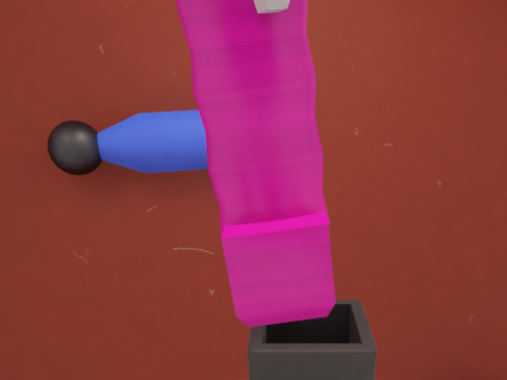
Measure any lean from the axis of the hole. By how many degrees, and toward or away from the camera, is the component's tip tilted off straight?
2.4 degrees, away from the camera.

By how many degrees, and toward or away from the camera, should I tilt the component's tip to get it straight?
2.4 degrees, toward the camera.

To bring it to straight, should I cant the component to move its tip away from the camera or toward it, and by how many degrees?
Tip toward the camera, 2.4°

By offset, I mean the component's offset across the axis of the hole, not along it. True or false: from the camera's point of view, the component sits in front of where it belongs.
True

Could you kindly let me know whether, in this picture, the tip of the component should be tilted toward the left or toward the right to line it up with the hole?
The tip should be tilted toward the left.

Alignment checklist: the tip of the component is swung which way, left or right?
right

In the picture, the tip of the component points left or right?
right

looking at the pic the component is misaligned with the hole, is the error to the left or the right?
to the left

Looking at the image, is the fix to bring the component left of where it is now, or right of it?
The fix is to bring it right.

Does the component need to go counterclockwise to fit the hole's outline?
No
